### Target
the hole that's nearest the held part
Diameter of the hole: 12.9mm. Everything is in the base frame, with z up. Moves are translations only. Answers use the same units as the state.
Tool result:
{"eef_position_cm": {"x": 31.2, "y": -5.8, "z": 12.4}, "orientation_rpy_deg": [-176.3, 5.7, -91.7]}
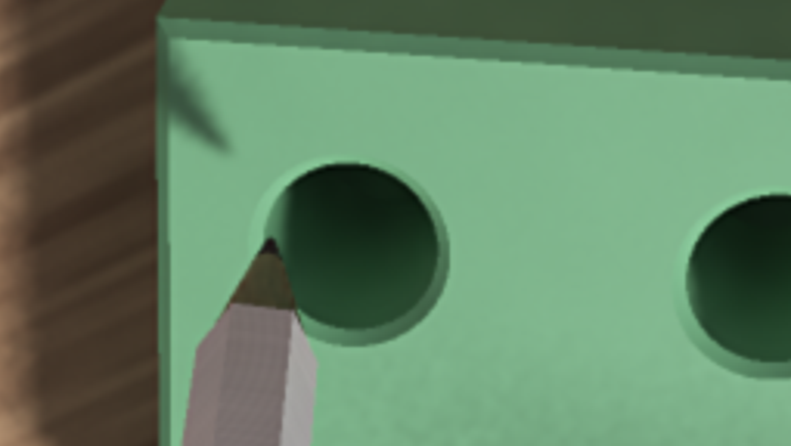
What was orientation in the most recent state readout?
[-176.3, 5.7, -91.7]

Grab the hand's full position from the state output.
{"x": 31.2, "y": -5.8, "z": 12.4}
